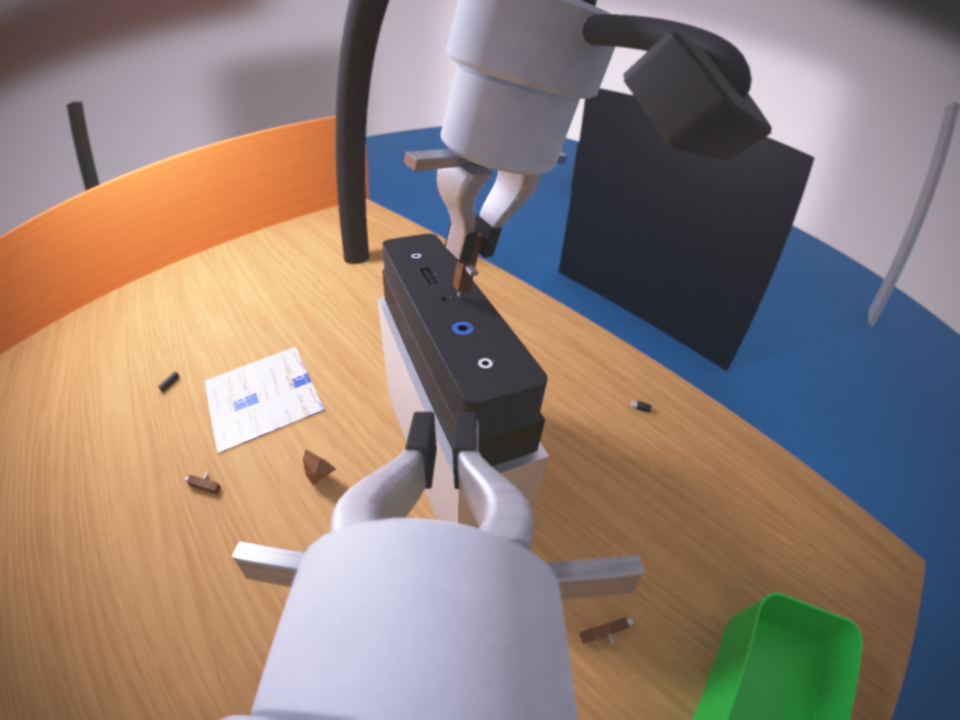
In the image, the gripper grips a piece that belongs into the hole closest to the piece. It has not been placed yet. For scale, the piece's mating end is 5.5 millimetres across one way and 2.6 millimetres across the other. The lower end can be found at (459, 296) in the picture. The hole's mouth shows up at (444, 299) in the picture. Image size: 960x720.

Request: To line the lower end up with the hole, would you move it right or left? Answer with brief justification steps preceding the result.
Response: Lower end at (459, 296), hole at (444, 299)
Gap along the axis ≈ 1.7 mm
Pushed straight in, it lands at (459, 298)
Its miss has a component of 15.6 px right
Scale that way ≈ 1.59 px/mm
Offset = 15.6 / 1.59 = 9.8 mm
Answer: Left
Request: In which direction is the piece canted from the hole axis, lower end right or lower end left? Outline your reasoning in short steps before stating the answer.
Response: Lower end at (459, 296)
20 mm back along its center line: (465, 267)
If it were straight, that would be at (460, 268)
The difference has a component of 4.9 px right
At about 1.66 px/mm, that's 4.9 / 1.66 = 3.0 mm
Its tail end leans asin(3.0 / 20) = 9° that way, so its lower end points left
Answer: Left
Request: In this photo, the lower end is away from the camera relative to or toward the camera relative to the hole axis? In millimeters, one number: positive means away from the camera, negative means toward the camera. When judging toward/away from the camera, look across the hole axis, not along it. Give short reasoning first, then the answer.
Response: Lower end at (459, 296), hole at (444, 299)
Gap along the axis ≈ 1.7 mm
Pushed straight in, it lands at (459, 298)
Its miss has a component of 1.1 px away from the camera
Scale that way ≈ 0.86 px/mm
Offset = 1.1 / 0.86 = 1.3 mm
Answer: 1.3
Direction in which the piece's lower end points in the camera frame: [-0.20, 0.78, 0.60]
